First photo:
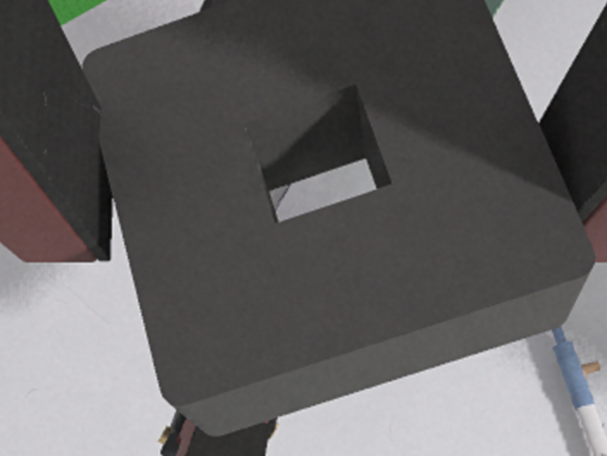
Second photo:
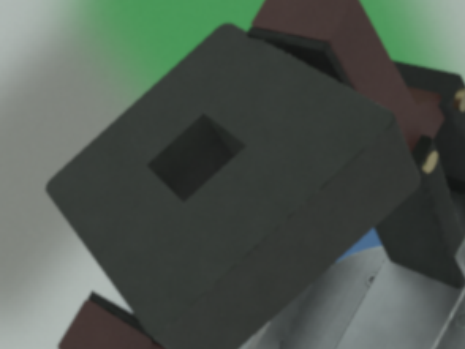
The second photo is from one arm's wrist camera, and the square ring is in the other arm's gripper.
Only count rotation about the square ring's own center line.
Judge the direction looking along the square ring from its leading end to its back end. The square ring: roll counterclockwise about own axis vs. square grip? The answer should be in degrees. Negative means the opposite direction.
-16.1

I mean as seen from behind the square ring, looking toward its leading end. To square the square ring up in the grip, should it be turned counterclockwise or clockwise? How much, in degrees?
16.1 degrees clockwise

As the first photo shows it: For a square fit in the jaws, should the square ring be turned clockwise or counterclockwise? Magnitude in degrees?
16.1 degrees clockwise

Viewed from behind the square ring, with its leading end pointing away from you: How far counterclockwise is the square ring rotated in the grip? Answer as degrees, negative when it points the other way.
16.1
